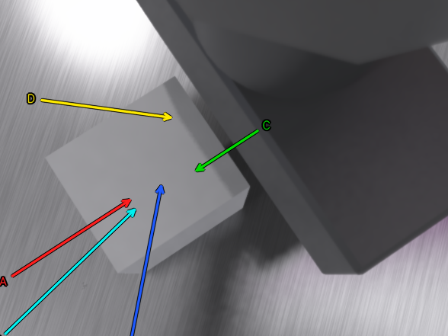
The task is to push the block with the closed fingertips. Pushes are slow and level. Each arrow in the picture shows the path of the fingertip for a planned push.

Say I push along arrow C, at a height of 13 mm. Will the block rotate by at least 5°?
No
